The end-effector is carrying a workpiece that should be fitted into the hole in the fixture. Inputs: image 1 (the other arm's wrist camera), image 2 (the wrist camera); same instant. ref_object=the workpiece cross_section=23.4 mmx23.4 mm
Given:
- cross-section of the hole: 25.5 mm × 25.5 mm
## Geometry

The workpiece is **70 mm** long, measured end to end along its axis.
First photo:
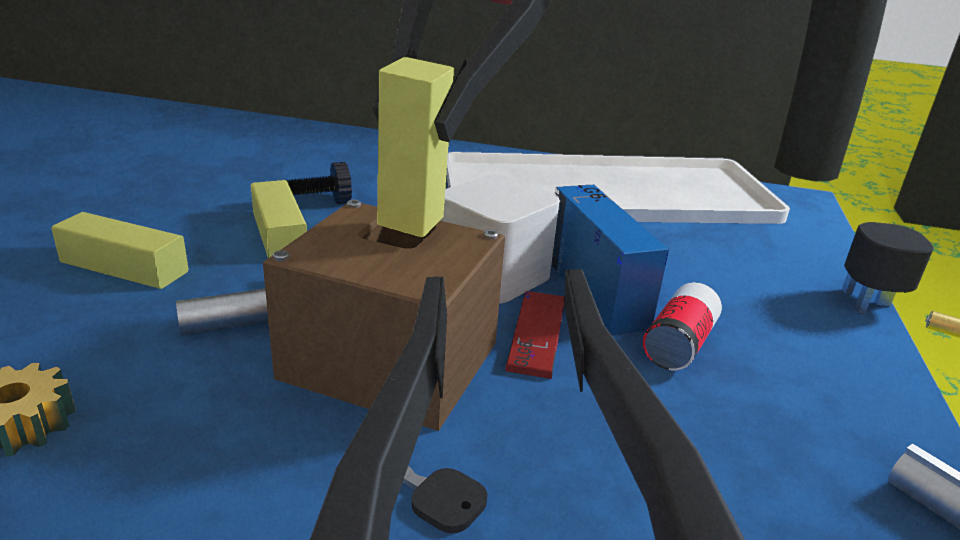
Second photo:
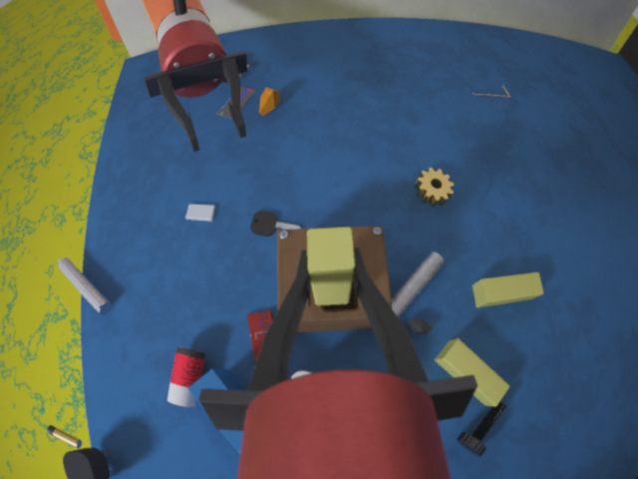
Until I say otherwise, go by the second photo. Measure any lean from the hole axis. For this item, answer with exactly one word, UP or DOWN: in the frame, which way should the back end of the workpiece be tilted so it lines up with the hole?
DOWN

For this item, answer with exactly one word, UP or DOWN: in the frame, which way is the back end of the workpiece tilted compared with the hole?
UP

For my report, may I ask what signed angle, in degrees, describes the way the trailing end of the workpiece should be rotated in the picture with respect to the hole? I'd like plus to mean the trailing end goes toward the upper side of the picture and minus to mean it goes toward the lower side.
-3°

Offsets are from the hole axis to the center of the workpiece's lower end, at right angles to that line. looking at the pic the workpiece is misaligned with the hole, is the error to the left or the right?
to the left

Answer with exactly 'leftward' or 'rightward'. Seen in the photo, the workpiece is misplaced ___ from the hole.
leftward

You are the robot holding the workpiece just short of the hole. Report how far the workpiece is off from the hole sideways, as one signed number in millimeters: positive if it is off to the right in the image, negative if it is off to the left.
-7.1 mm

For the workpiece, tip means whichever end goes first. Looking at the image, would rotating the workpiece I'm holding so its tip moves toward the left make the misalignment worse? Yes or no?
No
